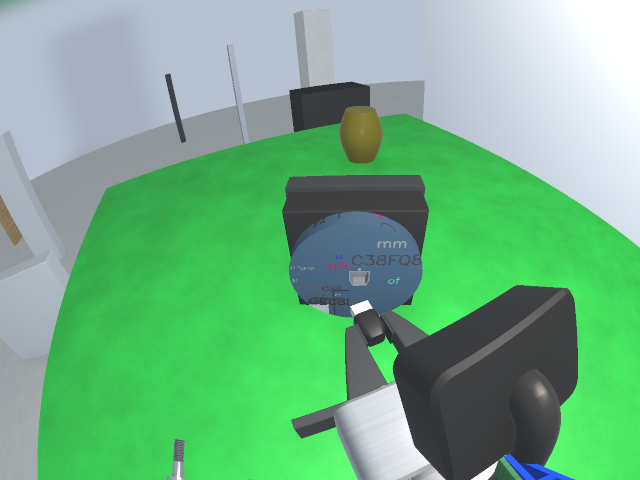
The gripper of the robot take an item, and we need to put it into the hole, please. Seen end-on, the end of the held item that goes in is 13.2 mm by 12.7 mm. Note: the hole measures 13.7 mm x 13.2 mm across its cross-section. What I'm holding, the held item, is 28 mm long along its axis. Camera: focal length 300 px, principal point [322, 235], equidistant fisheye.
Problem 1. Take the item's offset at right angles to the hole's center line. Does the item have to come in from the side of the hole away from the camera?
Yes

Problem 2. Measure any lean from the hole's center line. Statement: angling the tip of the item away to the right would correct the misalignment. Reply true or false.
true

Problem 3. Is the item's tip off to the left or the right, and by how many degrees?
The left, 24°

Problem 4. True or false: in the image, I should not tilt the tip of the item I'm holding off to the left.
True
